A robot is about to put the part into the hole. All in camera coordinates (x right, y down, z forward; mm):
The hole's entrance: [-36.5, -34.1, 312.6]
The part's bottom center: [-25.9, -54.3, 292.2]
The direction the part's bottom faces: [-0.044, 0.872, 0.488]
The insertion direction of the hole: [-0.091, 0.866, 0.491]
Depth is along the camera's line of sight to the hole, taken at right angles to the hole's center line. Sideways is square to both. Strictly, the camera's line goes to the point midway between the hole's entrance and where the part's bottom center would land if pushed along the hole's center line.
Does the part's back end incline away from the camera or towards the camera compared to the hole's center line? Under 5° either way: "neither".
neither
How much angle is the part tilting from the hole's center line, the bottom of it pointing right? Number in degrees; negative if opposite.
+3
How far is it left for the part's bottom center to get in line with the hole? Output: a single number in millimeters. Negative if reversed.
+7.5
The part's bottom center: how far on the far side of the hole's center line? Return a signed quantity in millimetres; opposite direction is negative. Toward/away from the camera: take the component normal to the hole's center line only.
-8.3
